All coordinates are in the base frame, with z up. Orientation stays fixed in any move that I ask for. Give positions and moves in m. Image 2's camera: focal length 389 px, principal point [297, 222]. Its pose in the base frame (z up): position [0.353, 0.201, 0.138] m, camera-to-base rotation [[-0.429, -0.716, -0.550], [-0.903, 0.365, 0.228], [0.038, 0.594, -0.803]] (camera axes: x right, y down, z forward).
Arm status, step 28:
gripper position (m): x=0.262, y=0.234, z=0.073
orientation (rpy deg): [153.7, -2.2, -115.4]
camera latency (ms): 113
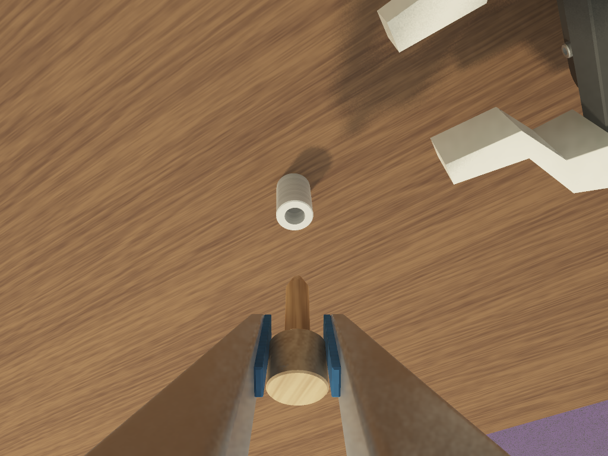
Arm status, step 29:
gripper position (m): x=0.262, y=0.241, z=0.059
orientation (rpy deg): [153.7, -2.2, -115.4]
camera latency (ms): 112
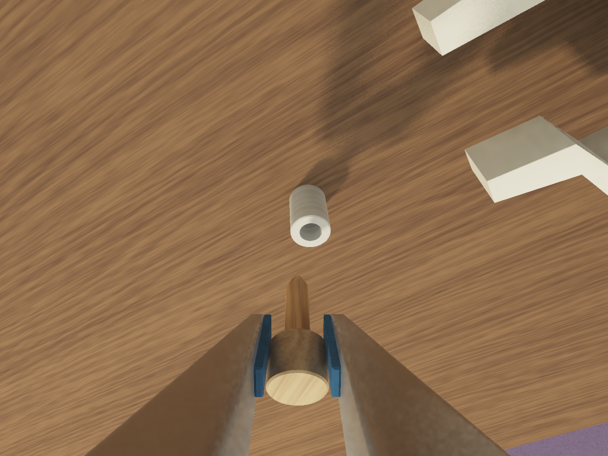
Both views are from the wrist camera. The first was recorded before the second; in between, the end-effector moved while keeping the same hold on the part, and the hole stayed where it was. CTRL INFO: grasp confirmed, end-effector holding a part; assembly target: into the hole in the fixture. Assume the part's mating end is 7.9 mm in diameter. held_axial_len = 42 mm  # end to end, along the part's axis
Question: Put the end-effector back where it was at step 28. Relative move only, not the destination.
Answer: x=0.000, y=-0.007, z=0.014
